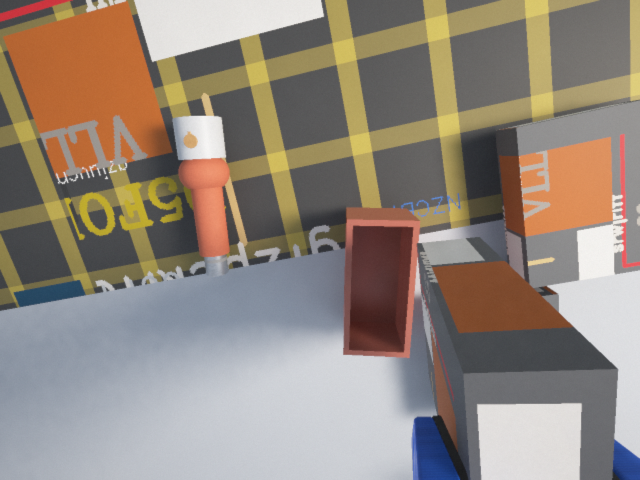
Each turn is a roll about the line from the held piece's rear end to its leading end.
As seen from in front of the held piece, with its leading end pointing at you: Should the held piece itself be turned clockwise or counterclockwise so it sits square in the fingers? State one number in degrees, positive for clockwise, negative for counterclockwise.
-9
